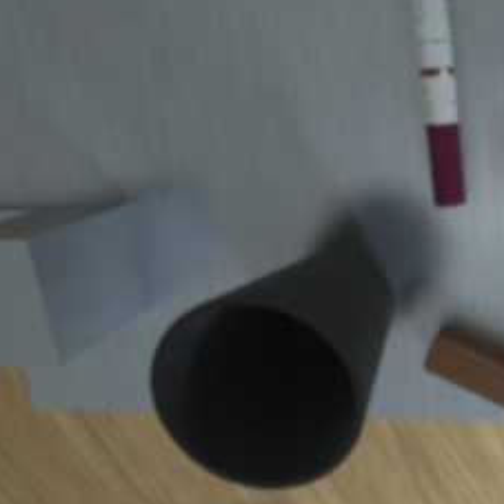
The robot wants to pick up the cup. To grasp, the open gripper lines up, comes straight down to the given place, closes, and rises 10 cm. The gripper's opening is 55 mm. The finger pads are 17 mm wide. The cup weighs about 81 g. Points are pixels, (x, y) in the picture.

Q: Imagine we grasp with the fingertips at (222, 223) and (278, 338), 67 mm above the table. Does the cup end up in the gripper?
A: Yes.
